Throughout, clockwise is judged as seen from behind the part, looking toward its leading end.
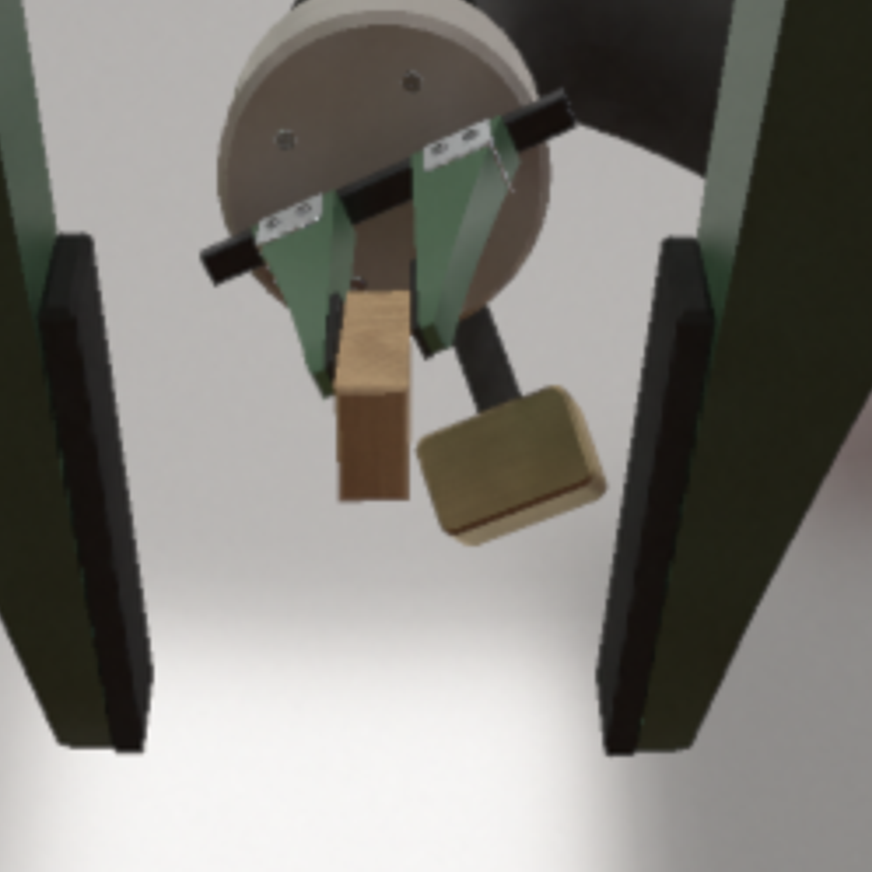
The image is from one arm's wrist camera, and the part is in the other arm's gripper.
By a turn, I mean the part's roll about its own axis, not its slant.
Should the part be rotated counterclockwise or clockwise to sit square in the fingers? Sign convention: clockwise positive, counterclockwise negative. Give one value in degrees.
23.1
